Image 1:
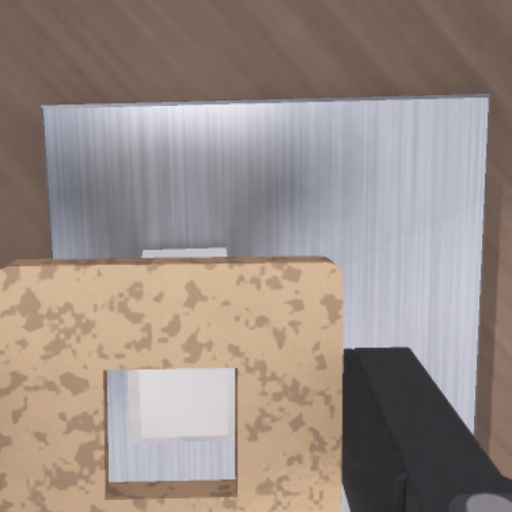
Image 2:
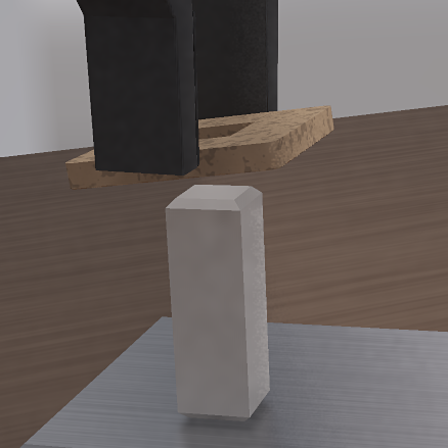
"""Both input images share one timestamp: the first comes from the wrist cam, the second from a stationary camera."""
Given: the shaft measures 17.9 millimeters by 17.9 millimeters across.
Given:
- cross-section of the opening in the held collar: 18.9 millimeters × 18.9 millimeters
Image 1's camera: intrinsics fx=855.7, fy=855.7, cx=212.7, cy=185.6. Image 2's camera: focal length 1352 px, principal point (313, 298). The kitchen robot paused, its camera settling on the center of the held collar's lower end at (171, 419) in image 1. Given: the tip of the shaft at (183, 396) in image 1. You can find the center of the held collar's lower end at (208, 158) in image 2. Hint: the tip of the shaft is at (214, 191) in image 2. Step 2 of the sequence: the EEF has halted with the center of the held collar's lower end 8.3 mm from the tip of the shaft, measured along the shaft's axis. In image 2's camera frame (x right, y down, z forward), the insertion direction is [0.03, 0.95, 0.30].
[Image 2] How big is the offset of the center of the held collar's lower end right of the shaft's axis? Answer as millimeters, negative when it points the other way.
-0.9
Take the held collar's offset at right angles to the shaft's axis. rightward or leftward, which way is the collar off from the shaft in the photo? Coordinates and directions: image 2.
leftward
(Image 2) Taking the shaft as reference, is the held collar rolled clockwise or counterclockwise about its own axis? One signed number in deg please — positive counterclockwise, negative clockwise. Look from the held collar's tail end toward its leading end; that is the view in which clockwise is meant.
-1
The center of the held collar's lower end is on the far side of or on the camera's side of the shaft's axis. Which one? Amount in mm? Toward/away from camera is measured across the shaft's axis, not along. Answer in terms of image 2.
Camera's side, 1.5 mm
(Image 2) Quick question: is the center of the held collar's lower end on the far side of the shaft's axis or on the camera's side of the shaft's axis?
Camera's side
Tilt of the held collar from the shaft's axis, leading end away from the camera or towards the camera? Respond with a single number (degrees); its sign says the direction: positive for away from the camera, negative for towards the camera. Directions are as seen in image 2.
-3
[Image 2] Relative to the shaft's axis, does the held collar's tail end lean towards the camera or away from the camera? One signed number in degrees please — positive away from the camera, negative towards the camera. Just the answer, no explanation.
3
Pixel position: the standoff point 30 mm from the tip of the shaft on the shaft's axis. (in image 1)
(181, 505)
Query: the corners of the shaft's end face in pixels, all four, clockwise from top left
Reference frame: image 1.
(138, 356), (226, 354), (228, 435), (141, 438)
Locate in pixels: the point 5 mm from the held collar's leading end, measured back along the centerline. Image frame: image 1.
(171, 431)
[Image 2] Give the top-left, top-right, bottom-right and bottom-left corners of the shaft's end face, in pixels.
(175, 197), (195, 184), (251, 186), (234, 199)
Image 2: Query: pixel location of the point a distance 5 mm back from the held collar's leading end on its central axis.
(204, 136)
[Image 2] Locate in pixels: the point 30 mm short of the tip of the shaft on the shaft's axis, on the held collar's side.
(207, 62)
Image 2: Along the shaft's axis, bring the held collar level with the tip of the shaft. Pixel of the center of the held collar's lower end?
(210, 193)
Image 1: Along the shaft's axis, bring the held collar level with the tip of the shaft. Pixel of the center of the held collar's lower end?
(172, 394)
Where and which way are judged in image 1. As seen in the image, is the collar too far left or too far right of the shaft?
Too far left
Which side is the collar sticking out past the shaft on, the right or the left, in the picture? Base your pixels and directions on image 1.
left
